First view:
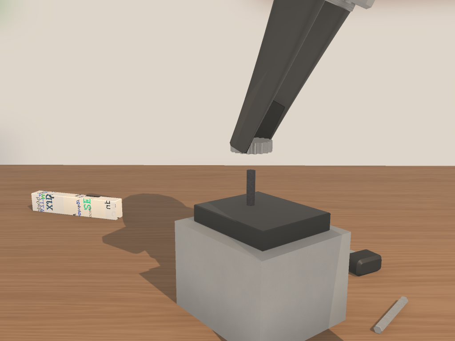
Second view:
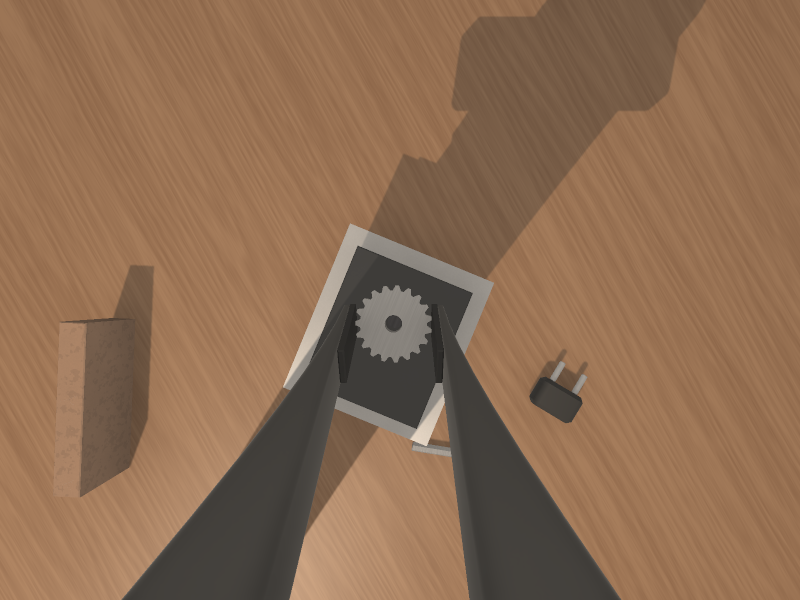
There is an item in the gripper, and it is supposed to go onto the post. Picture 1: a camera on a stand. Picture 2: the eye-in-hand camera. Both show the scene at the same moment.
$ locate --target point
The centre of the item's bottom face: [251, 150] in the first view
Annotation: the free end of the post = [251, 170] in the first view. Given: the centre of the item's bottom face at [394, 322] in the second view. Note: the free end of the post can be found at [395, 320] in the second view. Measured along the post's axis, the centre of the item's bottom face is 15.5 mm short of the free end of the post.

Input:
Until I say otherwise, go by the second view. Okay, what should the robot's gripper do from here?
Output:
It's lined up and straight, so push it straight on.
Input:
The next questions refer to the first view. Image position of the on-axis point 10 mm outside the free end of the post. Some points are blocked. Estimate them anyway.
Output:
[251, 157]
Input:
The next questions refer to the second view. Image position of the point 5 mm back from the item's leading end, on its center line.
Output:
[393, 323]
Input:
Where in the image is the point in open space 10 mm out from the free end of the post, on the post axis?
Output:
[394, 321]
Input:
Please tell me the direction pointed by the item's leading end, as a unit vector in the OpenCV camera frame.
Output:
[0.00, -0.01, 1.00]
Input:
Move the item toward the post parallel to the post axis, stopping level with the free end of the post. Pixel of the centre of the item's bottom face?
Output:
[395, 320]
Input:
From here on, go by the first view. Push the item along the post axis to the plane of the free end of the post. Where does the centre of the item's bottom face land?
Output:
[251, 170]
